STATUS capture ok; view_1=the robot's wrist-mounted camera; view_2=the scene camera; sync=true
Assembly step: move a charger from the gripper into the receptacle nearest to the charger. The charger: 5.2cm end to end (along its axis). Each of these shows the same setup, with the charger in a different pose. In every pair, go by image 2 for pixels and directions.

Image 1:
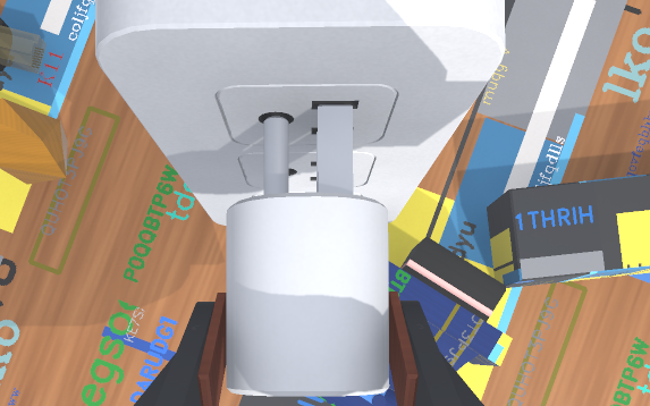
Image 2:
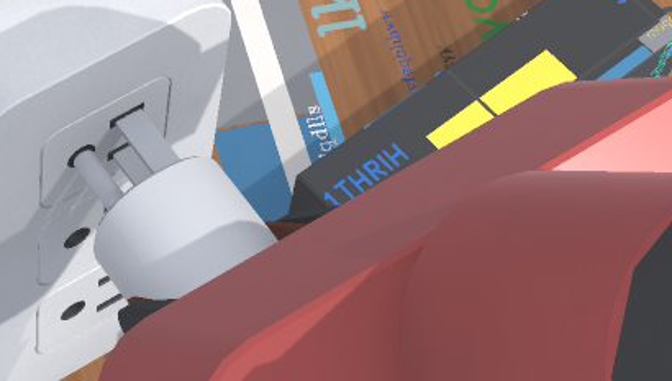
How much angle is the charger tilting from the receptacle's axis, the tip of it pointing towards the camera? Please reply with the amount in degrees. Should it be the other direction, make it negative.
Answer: 0

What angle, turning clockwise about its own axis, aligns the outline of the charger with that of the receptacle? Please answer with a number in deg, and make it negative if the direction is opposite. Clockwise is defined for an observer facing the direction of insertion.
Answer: 0

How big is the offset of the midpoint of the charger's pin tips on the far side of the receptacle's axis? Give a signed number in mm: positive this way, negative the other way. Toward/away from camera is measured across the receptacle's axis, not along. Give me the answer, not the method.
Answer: 0.0

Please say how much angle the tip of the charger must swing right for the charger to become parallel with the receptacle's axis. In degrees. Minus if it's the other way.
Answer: 0

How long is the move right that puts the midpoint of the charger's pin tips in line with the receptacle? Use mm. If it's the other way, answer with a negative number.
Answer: 0.0
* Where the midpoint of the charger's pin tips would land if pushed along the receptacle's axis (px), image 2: (105, 143)

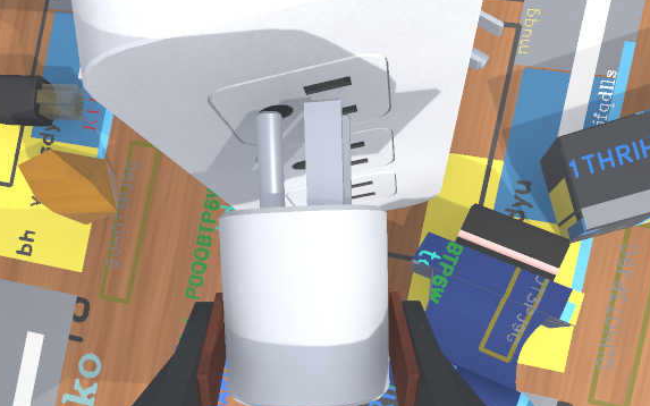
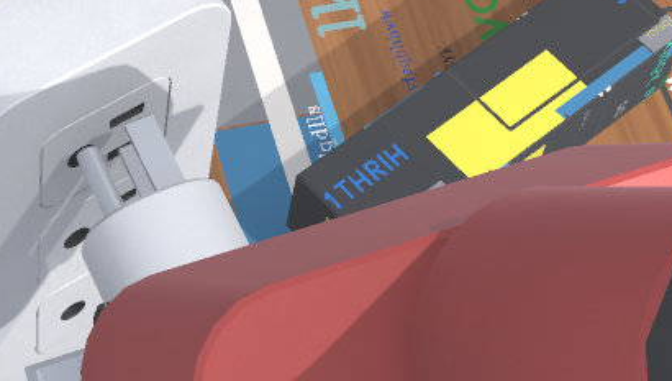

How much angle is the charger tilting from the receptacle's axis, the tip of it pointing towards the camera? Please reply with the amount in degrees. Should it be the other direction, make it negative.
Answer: 6

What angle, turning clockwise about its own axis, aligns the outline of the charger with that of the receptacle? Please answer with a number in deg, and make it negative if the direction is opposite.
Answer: 2

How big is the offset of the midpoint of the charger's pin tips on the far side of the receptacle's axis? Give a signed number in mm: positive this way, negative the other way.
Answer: -5.4

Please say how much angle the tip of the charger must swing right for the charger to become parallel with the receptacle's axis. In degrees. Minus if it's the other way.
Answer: -11
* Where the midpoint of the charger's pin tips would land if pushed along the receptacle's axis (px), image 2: (103, 130)

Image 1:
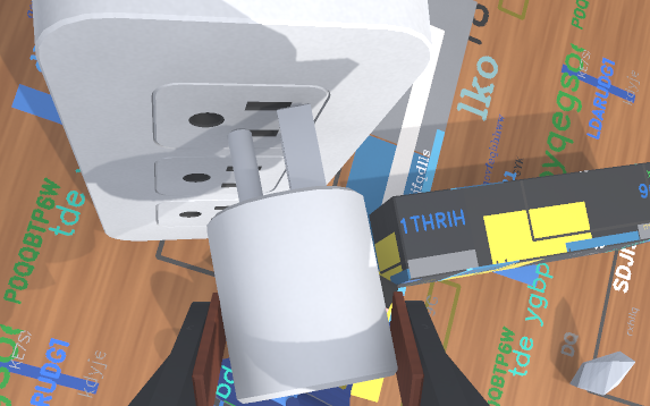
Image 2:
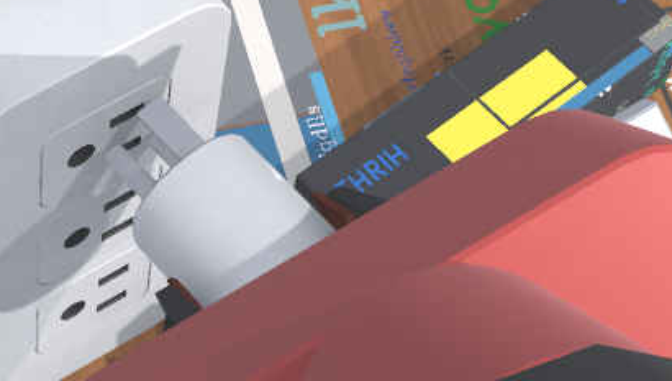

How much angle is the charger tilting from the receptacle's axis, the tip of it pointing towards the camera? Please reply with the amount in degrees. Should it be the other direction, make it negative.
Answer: -1

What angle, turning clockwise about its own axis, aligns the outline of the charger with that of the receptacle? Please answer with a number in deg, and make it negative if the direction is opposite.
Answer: 14

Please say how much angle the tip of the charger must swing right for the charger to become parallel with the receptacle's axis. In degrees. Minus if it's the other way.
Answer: 6

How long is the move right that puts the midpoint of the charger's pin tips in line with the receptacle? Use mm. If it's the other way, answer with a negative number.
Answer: -5.9
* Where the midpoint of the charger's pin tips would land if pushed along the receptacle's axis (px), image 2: (129, 127)

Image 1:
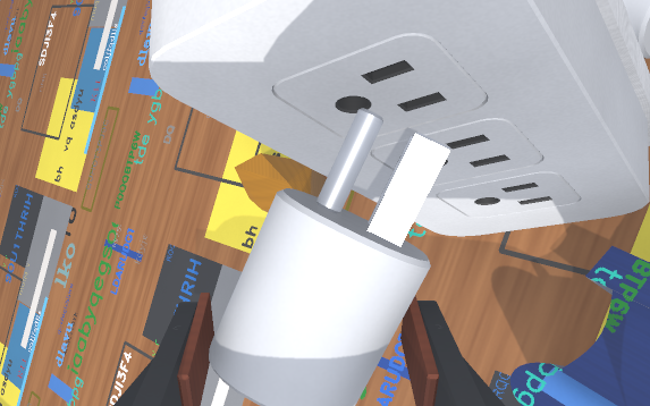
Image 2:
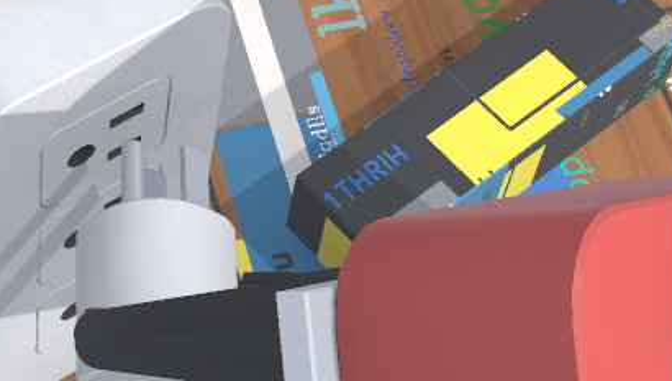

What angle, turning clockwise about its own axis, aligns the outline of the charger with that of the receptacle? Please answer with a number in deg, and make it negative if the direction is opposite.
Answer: -37

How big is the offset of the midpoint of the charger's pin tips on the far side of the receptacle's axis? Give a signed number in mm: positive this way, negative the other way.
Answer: -0.3

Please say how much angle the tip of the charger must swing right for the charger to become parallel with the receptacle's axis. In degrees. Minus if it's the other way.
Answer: -32

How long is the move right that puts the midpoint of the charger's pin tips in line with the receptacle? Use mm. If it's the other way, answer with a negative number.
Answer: -6.9
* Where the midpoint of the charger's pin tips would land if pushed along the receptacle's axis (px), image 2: (131, 122)
